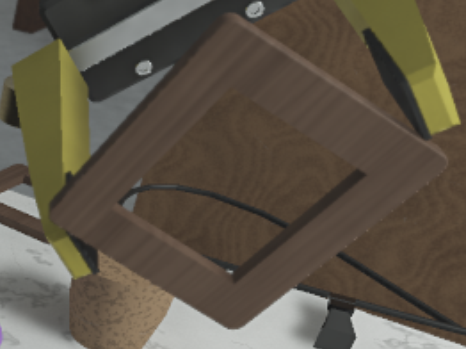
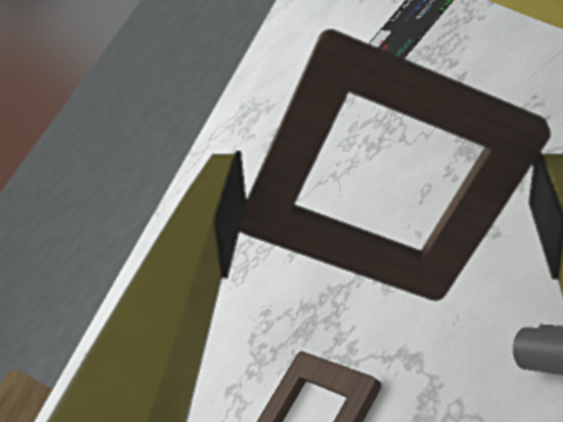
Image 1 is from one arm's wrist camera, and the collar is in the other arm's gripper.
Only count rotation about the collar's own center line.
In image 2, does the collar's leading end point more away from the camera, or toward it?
Away
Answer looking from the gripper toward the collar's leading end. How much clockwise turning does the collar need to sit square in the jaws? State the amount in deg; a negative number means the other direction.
-25
